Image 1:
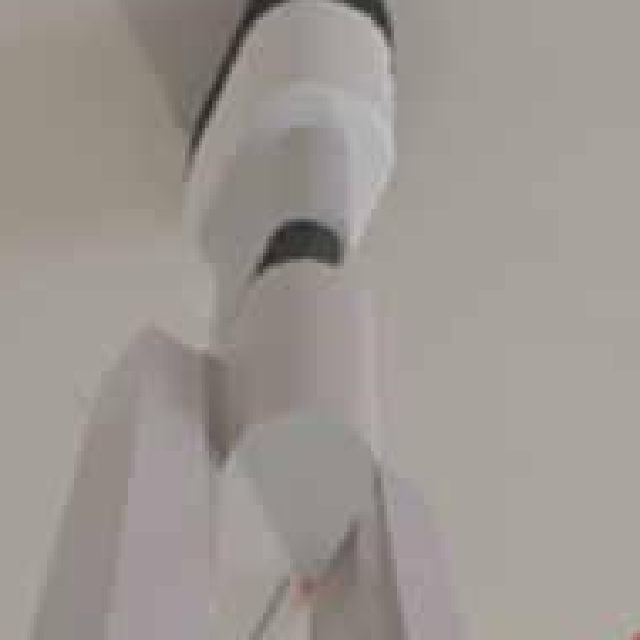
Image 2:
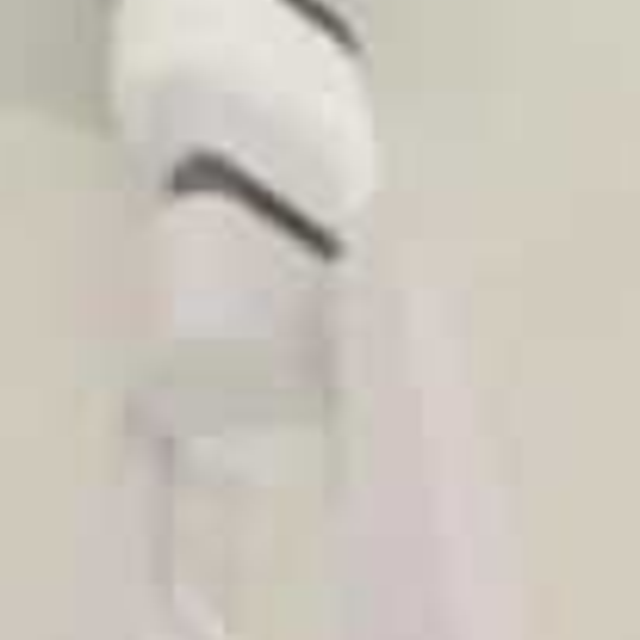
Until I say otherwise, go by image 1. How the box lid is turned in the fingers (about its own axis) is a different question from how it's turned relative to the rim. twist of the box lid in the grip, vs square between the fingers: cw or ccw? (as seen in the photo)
ccw
